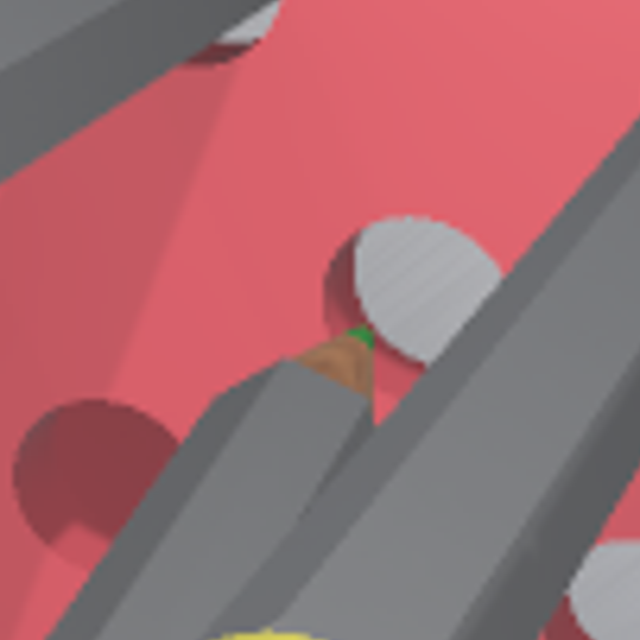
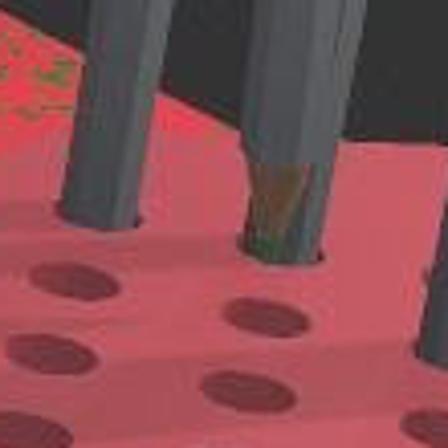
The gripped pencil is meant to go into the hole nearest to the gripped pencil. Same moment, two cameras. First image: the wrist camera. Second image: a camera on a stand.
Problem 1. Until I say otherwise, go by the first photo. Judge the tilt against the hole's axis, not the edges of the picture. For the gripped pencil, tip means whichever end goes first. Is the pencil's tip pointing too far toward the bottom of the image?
No

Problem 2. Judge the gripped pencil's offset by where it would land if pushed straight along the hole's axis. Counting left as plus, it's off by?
1.3 mm

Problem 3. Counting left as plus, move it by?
-1.3 mm

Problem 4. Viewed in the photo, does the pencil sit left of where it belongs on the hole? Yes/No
Yes
